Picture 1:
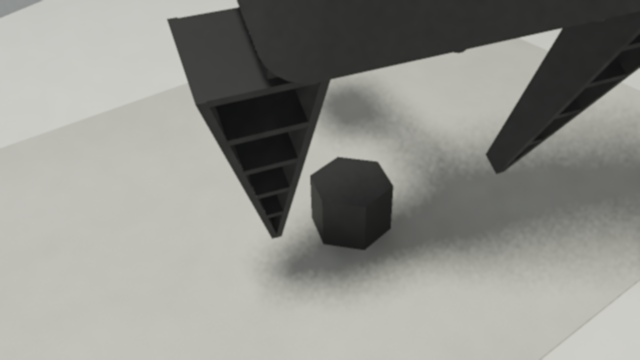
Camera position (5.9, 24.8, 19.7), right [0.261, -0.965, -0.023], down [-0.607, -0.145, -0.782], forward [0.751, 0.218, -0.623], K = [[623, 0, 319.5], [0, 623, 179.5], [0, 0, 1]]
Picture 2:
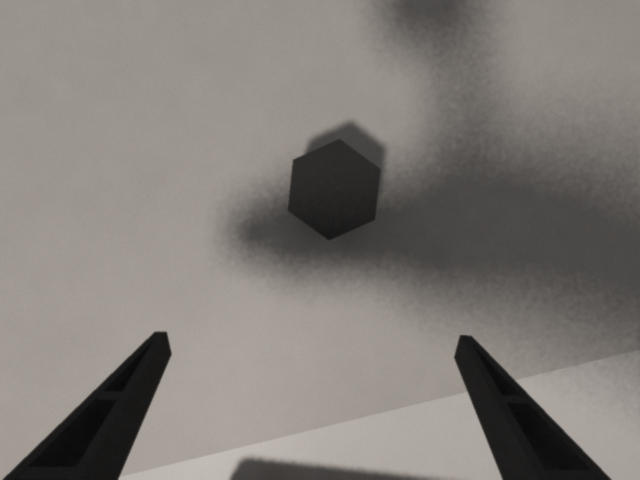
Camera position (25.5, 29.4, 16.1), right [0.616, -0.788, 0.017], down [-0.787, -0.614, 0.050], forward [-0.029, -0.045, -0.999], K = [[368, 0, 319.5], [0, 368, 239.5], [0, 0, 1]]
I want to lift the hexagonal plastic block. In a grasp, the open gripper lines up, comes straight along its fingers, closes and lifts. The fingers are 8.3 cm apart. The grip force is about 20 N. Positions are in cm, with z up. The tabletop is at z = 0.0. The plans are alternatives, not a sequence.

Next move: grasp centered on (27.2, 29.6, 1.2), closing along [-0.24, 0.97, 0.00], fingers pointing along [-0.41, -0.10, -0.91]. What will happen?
It's held firmly, and lifts cleanly.

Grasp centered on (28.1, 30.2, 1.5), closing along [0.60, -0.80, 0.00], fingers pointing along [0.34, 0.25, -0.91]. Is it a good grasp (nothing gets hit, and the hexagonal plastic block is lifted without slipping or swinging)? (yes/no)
yes

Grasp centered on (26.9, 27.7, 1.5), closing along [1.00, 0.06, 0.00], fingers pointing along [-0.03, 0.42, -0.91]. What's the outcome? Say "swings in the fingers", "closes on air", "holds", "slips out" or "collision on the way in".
slips out

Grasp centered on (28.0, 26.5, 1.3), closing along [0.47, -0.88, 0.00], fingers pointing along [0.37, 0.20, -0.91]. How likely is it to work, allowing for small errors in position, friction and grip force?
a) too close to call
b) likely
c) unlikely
c

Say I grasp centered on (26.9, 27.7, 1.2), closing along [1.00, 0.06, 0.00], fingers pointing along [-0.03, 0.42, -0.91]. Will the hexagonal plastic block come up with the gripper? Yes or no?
No

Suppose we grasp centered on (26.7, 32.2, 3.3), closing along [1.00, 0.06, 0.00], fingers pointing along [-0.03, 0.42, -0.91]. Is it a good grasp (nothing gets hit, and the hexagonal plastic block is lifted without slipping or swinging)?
No.

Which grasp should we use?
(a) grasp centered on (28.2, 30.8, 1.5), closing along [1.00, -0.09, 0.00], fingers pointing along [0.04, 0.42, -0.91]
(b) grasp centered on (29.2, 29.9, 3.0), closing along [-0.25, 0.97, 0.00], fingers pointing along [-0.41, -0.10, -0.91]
(a)

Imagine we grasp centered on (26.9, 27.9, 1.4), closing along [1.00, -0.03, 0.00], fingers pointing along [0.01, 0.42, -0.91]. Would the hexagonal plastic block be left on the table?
Yes

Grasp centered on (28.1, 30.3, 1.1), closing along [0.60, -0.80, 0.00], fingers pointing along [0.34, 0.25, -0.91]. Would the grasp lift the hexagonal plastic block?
Yes

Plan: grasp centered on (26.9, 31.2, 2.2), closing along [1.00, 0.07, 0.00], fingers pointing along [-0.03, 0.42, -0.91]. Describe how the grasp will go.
It slips out as the fingers close.

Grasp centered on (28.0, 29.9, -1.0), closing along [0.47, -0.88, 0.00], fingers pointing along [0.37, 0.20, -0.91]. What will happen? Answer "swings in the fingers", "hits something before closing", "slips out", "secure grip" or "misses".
hits something before closing
